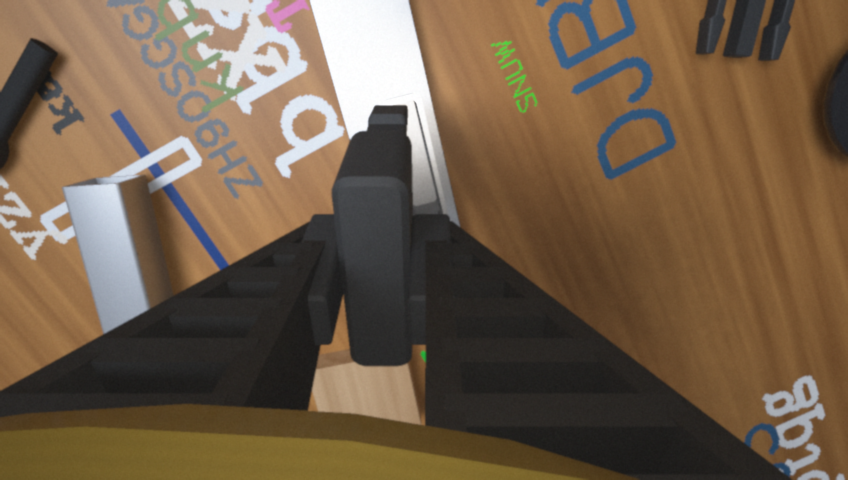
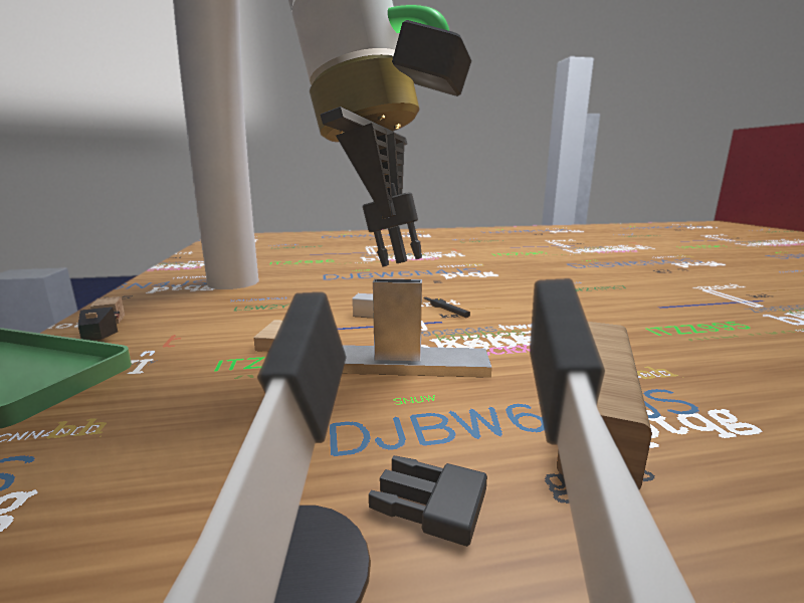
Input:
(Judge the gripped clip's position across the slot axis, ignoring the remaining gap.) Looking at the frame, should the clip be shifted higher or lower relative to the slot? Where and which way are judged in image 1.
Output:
Lower

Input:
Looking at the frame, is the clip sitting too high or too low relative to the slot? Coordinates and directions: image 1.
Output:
Too high

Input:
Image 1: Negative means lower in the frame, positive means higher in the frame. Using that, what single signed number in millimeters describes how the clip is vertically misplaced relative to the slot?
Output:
+1.7 mm

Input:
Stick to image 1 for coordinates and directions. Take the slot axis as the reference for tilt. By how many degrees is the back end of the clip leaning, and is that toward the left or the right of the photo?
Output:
3°, toward the left.

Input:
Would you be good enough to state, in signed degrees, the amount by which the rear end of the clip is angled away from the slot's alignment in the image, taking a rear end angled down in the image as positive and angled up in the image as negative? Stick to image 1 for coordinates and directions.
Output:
+15°

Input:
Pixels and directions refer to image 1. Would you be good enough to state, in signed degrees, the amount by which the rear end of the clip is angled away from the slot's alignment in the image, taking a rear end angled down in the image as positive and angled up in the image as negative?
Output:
+15°

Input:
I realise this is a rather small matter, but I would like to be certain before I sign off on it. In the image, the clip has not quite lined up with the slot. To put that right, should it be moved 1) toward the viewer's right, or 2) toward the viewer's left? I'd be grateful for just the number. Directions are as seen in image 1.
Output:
1

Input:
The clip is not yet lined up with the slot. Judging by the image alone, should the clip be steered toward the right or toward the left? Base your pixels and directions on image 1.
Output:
Toward the right

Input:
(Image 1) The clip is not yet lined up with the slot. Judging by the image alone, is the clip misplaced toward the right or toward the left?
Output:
Toward the left

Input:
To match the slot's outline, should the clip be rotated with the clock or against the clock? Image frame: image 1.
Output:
against

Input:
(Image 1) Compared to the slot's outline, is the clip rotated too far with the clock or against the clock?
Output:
with
